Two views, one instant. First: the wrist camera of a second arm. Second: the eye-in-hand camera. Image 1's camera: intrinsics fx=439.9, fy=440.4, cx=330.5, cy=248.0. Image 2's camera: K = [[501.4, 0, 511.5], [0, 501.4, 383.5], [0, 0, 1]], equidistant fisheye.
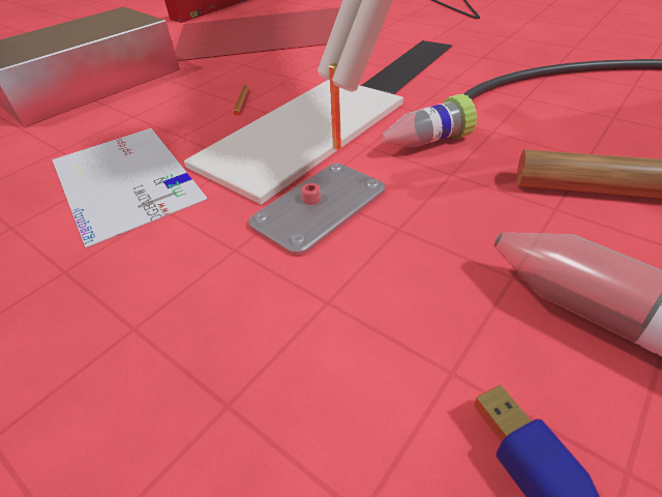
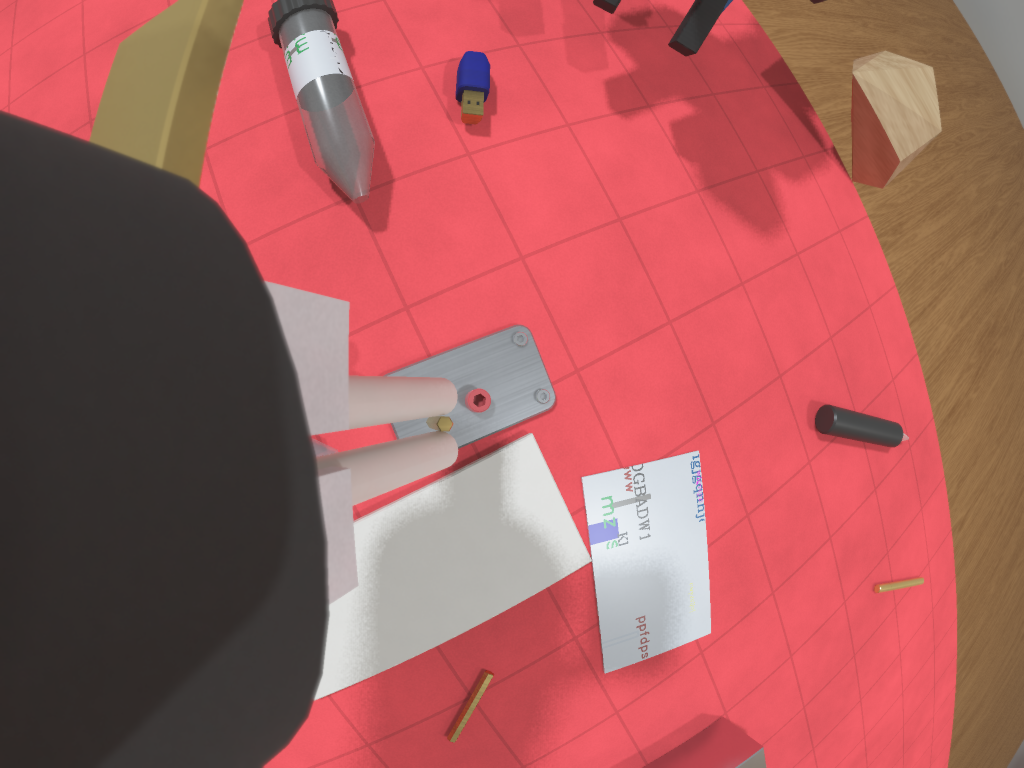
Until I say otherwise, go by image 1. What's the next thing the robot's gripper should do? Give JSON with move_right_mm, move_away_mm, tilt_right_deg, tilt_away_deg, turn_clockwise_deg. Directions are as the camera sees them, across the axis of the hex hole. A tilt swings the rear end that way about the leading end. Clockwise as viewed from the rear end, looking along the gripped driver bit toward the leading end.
{"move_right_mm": -12.9, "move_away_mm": -12.9, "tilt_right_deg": -1, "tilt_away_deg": 0, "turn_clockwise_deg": -21}
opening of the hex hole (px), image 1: [310, 188]
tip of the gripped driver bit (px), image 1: [337, 147]
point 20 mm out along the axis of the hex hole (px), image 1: [305, 146]
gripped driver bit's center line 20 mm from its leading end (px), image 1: [335, 103]
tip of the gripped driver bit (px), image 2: [432, 421]
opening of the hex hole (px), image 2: [479, 400]
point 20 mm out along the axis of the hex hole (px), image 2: [492, 398]
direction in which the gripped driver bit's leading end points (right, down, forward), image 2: [-0.24, 0.06, 0.97]
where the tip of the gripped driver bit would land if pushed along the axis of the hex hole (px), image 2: [429, 421]
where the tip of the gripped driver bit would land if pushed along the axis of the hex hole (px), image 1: [338, 169]
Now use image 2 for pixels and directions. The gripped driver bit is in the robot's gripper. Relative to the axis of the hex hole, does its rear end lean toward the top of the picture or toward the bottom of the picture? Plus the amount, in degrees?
0 deg
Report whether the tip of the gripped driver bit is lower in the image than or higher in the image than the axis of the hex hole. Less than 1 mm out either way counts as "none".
lower
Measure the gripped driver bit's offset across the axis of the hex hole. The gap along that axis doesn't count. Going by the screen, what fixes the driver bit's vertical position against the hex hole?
Bring it higher
